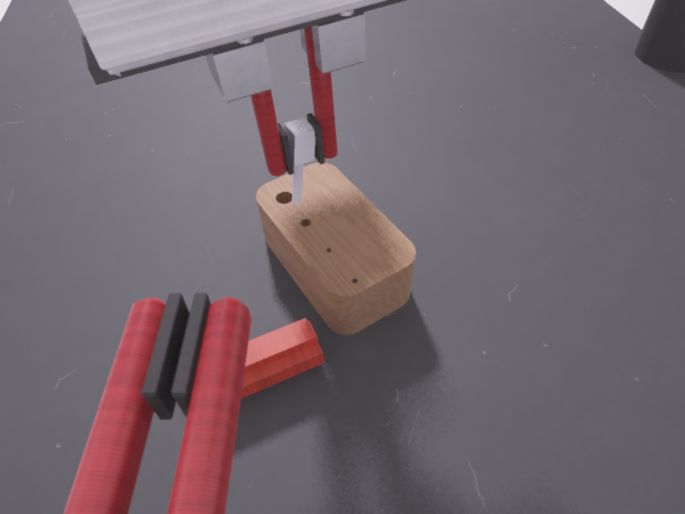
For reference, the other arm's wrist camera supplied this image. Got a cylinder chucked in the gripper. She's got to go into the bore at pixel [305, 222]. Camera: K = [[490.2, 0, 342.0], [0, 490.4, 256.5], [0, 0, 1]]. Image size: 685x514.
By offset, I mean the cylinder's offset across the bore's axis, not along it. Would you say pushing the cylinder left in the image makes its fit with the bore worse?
Yes
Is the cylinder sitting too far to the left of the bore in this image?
Yes
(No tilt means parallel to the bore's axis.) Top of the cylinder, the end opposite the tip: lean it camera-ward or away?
Camera-ward
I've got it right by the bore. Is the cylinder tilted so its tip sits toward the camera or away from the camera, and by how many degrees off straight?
Tip toward the camera, 2°
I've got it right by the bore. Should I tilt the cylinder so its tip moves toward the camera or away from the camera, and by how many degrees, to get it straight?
Tip away from the camera, 2°
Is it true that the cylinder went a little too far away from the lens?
Yes
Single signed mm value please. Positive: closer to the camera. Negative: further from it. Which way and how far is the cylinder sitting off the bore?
-7.2
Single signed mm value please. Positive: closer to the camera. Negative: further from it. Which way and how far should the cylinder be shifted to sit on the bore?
7.2
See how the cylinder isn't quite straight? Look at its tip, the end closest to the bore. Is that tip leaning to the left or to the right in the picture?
Left
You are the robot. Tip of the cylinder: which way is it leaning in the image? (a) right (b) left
b
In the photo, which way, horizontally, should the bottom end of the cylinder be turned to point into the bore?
Right
